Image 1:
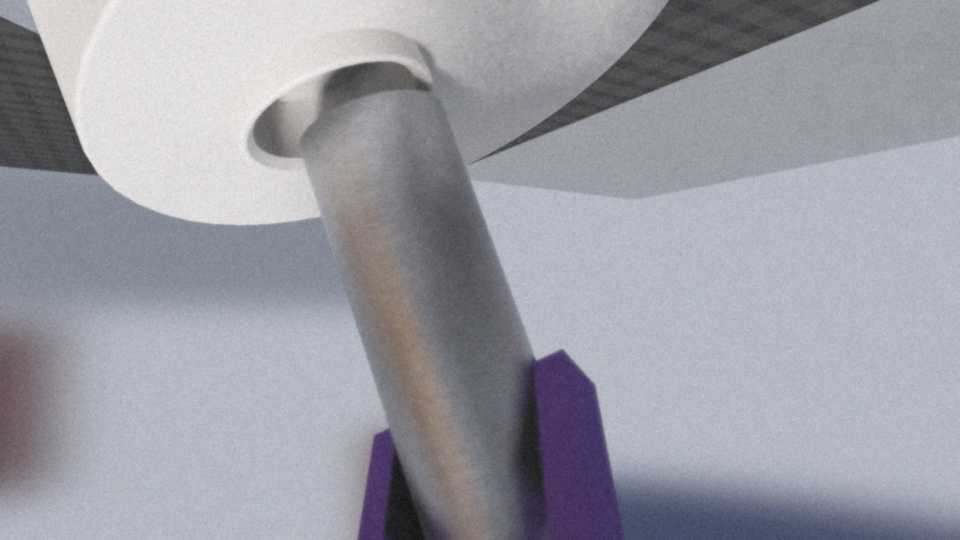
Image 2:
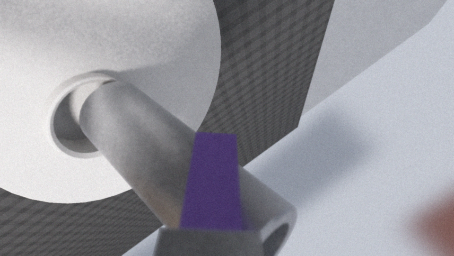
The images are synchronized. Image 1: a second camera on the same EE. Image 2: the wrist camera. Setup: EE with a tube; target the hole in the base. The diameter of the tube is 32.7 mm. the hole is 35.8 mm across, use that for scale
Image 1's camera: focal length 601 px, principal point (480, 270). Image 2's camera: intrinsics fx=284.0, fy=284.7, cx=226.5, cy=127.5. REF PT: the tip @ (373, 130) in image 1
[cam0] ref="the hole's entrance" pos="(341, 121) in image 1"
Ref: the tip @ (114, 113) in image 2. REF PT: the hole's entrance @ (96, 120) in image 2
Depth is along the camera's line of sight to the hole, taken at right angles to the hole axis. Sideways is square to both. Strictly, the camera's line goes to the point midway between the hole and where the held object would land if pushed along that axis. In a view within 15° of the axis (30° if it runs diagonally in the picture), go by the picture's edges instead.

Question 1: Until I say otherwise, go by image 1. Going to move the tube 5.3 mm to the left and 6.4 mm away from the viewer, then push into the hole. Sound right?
Not yet. That move goes the wrong way. Swing the tube's rear end 5° to the right, pivoting on its tip. Shift the tube 5.3 mm to the left and 6.4 mm toward the viewer. Then slide it straight in.
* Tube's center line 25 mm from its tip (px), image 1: (409, 234)
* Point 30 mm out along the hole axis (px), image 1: (399, 248)
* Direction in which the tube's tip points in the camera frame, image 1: [-0.33, -0.93, 0.15]
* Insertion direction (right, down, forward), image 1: [-0.42, -0.89, 0.14]
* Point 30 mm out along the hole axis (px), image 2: (131, 147)
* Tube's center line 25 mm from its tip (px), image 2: (142, 138)
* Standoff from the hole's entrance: 1.7 mm
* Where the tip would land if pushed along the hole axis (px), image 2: (112, 112)
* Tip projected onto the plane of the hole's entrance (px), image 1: (370, 123)
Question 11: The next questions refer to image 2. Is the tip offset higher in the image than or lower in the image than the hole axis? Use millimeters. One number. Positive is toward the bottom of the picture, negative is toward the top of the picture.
-7.6
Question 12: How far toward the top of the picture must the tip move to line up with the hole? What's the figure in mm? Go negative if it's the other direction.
-7.6
